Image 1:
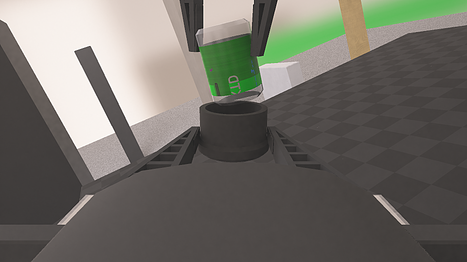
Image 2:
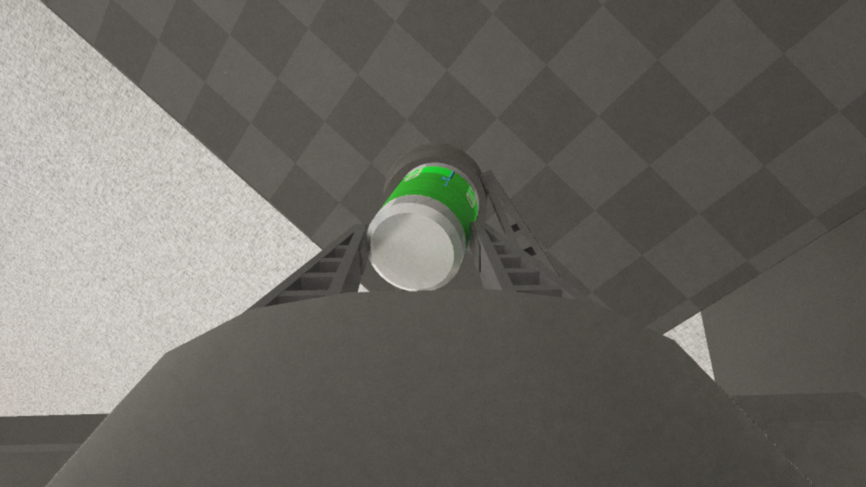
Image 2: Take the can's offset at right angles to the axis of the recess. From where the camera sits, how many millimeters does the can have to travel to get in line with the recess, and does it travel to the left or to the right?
1.4 mm, to the left
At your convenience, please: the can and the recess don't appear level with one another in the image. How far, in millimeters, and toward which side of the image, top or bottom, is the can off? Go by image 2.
Toward the top, 4.1 mm
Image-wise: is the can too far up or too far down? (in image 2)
Too far up
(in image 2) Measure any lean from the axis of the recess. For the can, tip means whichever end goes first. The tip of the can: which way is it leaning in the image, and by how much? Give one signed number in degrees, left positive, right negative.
-11°
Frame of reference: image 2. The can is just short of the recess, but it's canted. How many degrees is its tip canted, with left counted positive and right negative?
-11°
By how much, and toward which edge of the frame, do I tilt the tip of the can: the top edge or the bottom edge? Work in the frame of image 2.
8° toward the bottom edge
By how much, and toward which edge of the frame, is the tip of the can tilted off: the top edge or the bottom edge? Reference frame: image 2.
8° toward the top edge
